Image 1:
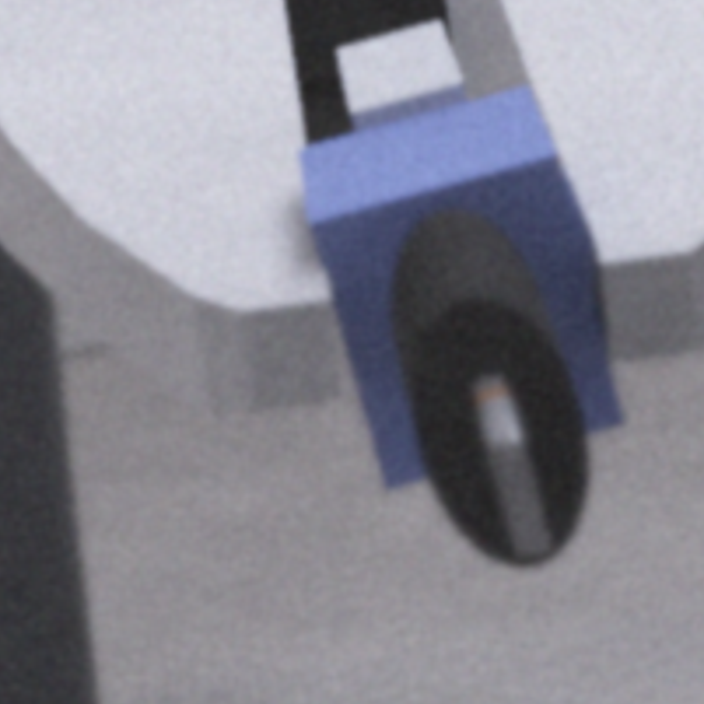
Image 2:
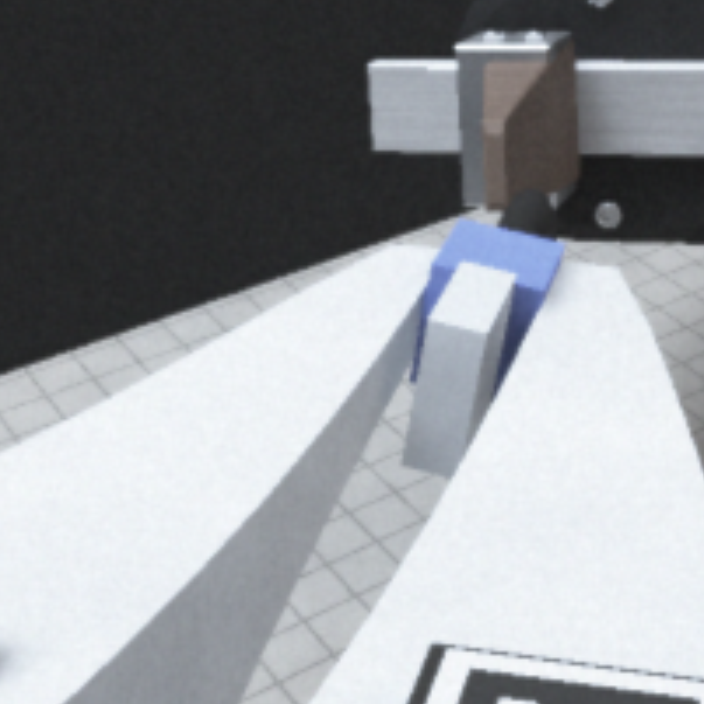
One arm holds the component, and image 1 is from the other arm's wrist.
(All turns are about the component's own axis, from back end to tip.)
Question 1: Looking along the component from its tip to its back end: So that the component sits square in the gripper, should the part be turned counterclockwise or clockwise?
clockwise
